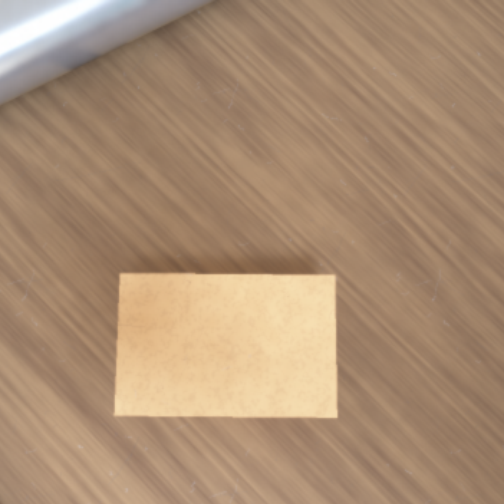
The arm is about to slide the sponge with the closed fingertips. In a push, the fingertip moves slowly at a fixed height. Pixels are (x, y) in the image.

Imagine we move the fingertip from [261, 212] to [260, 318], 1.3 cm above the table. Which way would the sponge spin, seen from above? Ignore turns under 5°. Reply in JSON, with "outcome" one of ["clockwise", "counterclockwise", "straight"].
{"outcome": "clockwise"}

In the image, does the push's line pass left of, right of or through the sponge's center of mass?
Right of it

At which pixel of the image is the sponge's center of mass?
[227, 344]
